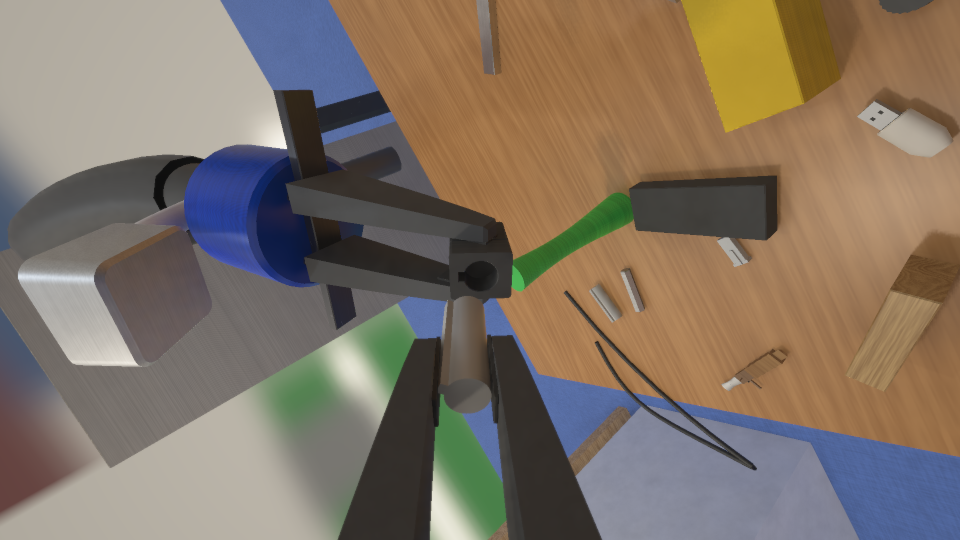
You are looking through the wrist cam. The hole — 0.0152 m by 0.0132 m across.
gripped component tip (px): (467, 310)
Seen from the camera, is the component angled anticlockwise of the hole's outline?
No
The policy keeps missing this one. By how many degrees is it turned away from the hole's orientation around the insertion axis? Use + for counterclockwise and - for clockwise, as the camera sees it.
-23°
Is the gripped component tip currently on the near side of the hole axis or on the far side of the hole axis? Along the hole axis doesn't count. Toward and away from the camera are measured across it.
far side
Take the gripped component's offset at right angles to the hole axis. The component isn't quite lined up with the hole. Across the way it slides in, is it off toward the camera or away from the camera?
away
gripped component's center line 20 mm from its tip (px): (467, 345)
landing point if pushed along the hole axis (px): (466, 291)
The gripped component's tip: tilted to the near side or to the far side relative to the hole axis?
far side
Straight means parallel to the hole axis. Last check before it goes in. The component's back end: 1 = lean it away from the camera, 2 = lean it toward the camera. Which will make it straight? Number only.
1
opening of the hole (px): (481, 276)
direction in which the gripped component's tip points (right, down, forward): [-0.05, -0.44, 0.90]
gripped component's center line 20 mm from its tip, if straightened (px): (468, 346)
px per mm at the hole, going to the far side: 2.3
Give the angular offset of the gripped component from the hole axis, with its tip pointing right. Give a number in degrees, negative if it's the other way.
1
